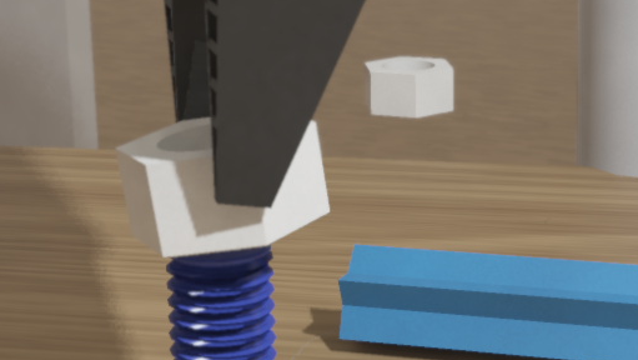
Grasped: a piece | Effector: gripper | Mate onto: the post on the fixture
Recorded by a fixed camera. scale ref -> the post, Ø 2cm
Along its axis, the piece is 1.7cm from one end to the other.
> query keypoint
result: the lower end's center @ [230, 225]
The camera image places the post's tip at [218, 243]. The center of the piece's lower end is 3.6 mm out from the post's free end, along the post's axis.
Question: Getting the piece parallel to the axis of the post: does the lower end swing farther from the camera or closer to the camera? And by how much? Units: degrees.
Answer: farther, 1 deg
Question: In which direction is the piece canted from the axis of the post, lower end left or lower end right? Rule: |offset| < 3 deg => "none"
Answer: right
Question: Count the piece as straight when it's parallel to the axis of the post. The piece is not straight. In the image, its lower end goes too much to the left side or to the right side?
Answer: right
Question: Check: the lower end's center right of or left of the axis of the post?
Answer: right
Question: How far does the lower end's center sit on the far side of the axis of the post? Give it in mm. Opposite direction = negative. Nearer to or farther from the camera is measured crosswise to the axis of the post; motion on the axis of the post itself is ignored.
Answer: -0.8
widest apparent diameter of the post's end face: 99 px
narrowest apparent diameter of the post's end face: 30 px
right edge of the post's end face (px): [267, 241]
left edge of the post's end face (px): [169, 245]
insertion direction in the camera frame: [0.03, 0.97, 0.25]
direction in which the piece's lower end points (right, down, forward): [0.16, 0.96, 0.24]
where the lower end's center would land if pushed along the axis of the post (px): [231, 244]
